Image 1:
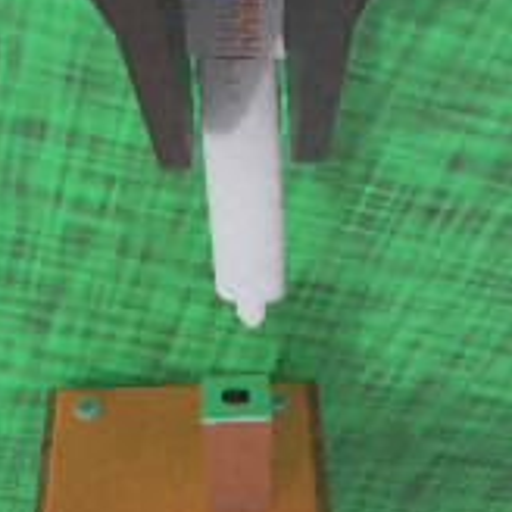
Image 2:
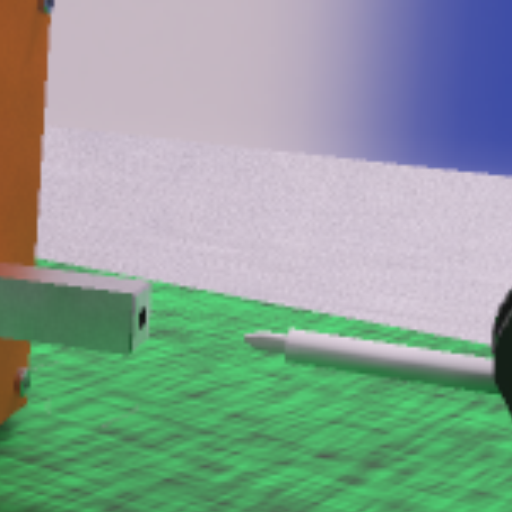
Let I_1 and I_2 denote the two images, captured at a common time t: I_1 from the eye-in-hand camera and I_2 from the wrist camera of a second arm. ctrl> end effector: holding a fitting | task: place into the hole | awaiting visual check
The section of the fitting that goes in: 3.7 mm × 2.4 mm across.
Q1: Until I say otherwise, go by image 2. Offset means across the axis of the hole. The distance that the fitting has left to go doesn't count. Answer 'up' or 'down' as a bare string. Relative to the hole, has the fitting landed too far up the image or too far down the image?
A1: down
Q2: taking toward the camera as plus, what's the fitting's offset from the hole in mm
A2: +2.3 mm
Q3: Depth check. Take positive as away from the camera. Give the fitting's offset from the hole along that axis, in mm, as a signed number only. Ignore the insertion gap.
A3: -2.3
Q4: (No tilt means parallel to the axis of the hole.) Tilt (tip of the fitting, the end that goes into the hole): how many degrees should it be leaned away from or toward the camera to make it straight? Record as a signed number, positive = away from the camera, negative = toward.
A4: 3°
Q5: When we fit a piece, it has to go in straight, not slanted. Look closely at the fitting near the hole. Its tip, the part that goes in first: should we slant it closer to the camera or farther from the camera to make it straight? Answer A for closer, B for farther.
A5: B
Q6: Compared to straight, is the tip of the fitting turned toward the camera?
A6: Yes
